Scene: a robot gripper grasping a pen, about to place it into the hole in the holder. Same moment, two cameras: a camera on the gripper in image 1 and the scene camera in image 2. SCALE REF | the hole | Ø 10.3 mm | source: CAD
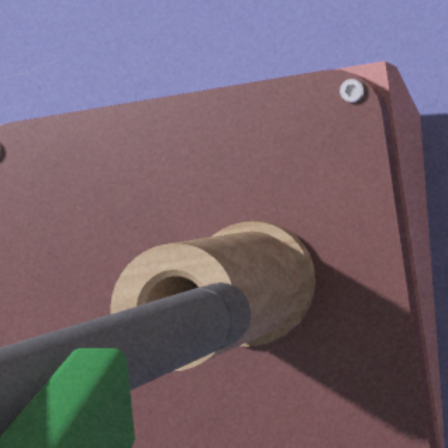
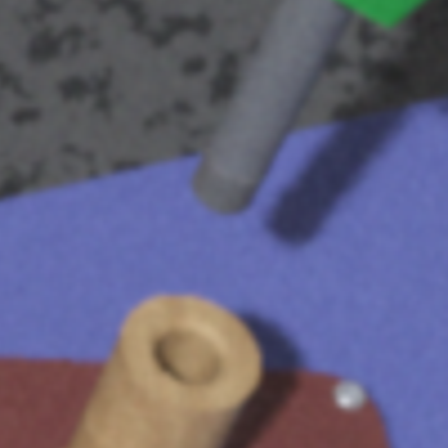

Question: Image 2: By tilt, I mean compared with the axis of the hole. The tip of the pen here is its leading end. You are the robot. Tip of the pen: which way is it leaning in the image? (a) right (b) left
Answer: b

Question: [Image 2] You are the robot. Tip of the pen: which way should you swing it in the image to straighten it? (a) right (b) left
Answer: a

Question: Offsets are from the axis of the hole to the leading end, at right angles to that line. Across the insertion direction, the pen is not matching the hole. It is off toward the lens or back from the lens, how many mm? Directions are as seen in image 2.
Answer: Back from the lens, 13.9 mm.

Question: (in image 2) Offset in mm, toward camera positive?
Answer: -13.9 mm

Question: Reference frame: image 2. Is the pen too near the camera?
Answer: No

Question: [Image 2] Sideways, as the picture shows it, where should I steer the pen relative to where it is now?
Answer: Further right

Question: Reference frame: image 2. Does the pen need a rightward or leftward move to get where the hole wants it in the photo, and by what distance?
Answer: Rightward, 6.1 mm
